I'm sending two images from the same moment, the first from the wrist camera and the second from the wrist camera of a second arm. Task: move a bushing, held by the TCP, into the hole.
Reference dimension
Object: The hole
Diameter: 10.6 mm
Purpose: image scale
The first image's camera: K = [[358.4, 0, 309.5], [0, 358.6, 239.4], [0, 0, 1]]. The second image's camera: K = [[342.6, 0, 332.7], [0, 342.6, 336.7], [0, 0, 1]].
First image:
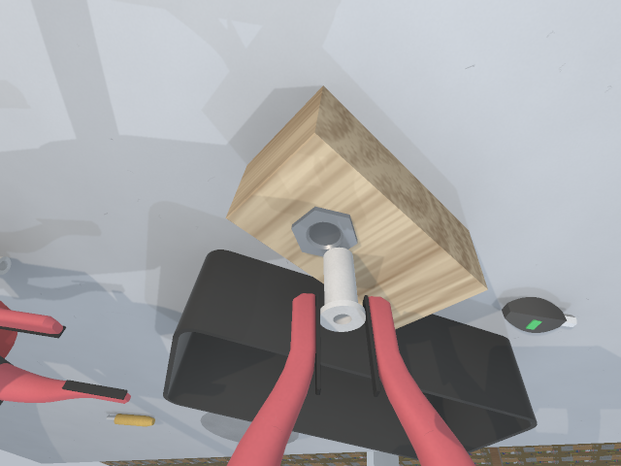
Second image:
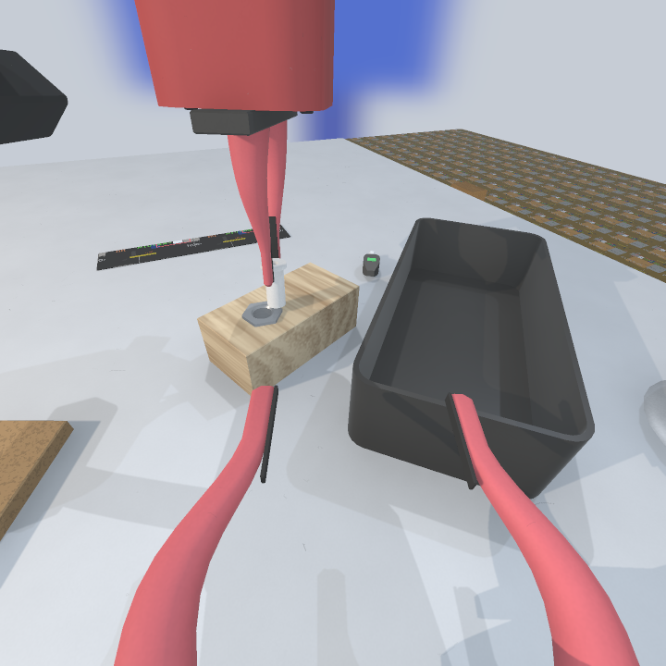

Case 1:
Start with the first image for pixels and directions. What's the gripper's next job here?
Tilt the bushing's tail end 5° left, pivoting on its tip. Move the bushing 5.1 mm left and 7.6 mm towards the camera. Then guide it straight in.
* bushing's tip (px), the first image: [338, 257]
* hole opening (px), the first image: [324, 236]
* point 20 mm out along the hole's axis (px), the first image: [319, 283]
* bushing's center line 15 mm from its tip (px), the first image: [340, 293]
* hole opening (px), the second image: [262, 312]
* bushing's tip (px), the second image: [276, 303]
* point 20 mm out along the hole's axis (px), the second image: [257, 281]
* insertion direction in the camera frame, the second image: [-0.02, 0.75, 0.66]
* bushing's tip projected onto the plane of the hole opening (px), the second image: [277, 306]
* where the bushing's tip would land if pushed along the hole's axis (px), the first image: [338, 253]

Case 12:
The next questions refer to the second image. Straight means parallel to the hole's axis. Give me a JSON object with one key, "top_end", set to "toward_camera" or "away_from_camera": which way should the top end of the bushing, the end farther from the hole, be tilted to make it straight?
{"top_end": "toward_camera"}

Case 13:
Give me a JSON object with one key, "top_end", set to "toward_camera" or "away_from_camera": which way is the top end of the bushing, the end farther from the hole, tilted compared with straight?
{"top_end": "away_from_camera"}
